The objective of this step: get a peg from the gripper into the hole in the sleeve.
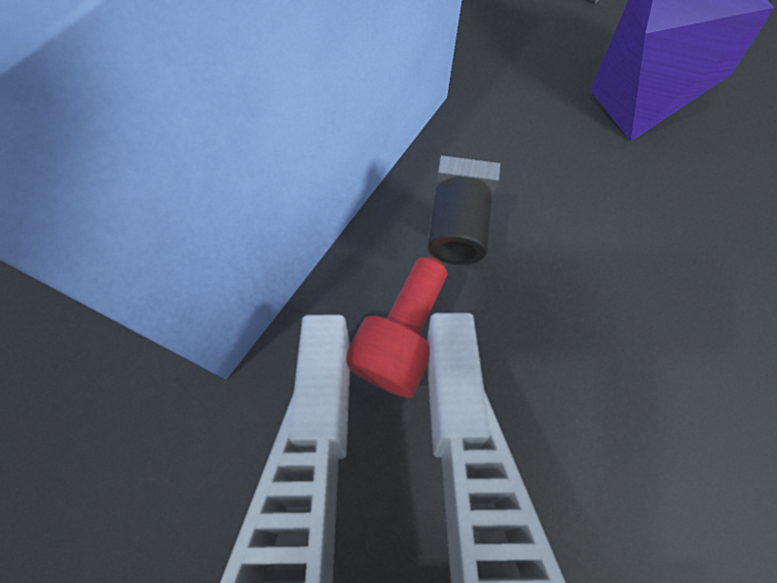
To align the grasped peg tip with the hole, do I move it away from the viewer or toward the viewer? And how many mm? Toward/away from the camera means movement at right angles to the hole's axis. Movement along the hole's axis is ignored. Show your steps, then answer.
Leading end at (433, 263), hole at (456, 251)
Gap along the axis ≈ 1.9 mm
Pushed straight in, it lands at (434, 257)
Its miss has a component of 8.8 px away from the viewer
Scale that way ≈ 1.7 px/mm
Offset = 8.8 / 1.7 = 5.2 mm
Final answer: Toward, 5.2 mm
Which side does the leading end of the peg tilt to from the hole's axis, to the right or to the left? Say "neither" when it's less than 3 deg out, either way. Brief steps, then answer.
Leading end at (433, 263)
30 mm back along its center line: (388, 355)
If it were straight, that would be at (419, 364)
The difference has a component of 31.5 px to the left
At about 3.78 px/mm, that's 31.5 / 3.78 = 8.3 mm
Its tail end leans asin(8.3 / 30) = 16° that way, so its leading end points to the right
Final answer: Right
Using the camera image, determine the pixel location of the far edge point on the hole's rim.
(455, 260)
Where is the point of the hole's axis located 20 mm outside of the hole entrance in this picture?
(448, 318)
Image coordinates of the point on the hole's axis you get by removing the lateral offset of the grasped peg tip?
(456, 257)
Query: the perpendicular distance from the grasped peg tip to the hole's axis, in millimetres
8.0 mm
